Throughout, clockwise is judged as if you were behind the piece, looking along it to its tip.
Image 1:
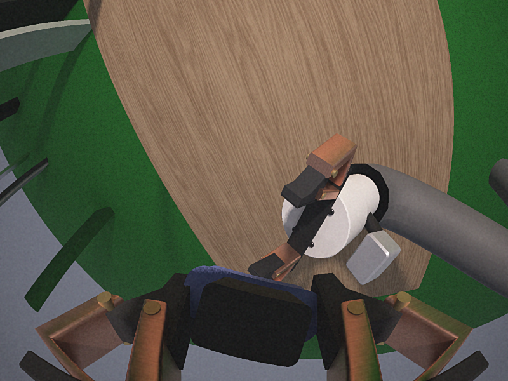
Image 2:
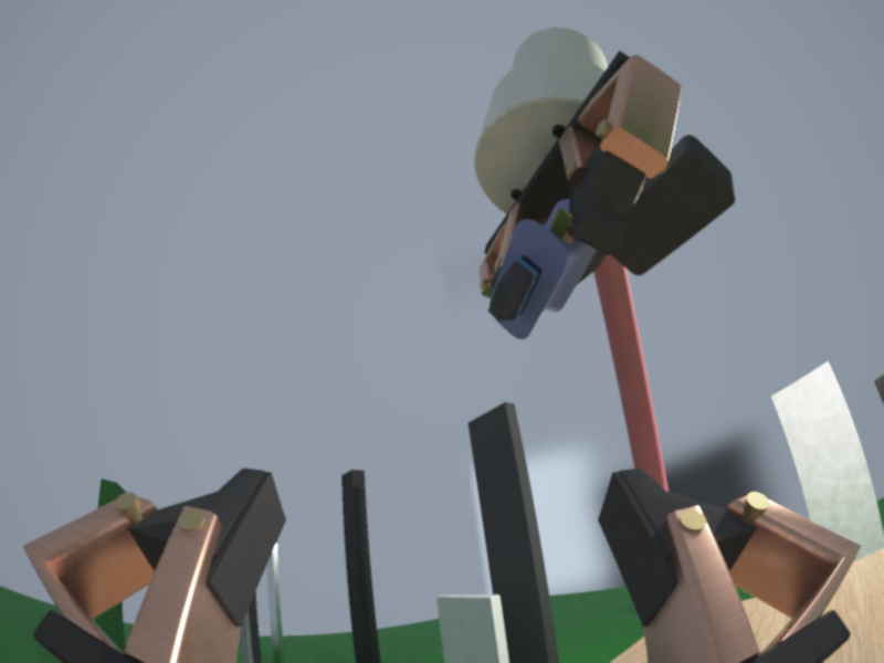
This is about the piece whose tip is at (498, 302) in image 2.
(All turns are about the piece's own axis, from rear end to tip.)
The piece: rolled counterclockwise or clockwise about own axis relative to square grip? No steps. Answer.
clockwise
